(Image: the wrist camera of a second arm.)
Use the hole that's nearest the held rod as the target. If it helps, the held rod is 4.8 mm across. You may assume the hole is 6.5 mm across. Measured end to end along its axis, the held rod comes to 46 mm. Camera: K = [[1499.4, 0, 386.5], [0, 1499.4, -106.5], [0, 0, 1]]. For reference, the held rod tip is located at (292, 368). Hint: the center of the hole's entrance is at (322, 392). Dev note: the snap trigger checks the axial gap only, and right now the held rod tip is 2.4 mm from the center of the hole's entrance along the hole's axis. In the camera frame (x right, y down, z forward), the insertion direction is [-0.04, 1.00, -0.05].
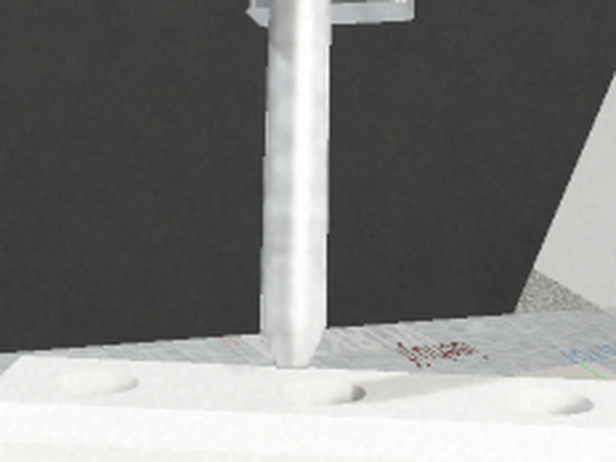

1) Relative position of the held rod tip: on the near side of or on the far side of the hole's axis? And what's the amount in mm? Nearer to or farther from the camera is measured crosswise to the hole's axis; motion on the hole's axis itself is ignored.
3 mm to the near side

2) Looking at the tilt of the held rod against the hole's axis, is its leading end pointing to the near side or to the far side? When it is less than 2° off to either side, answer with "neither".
near side

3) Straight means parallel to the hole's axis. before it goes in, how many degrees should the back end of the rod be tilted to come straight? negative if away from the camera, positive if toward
+18°

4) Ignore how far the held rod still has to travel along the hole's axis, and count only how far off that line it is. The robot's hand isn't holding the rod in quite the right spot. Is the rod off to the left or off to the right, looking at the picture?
It's off to the left.

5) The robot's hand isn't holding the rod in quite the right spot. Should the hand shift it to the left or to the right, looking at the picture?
It should shift it to the right.

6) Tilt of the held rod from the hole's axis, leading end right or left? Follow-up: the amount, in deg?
1° right

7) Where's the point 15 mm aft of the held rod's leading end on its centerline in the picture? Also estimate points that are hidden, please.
(296, 159)

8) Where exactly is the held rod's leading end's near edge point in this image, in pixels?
(291, 367)

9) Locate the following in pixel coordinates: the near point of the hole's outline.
(322, 404)

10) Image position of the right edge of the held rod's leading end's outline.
(307, 368)

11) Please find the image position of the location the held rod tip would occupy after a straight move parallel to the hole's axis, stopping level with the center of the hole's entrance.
(290, 402)
